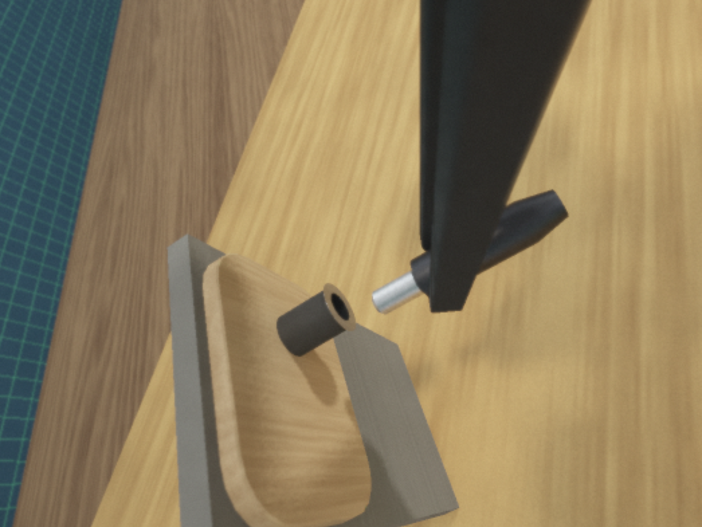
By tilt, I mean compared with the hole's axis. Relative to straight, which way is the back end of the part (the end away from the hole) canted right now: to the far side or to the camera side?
Camera side

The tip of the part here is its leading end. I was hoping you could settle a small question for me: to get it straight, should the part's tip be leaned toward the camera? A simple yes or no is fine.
Yes

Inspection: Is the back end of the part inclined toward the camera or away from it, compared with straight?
The back end is inclined 3.9° toward the camera.

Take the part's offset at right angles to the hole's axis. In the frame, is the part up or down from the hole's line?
It's down from the line in the frame.

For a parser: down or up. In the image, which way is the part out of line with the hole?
down

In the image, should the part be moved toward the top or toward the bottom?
Top

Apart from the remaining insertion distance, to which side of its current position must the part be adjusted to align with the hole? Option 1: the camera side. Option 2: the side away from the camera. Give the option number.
1

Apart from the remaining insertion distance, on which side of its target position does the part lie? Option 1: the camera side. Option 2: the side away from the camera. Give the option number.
2
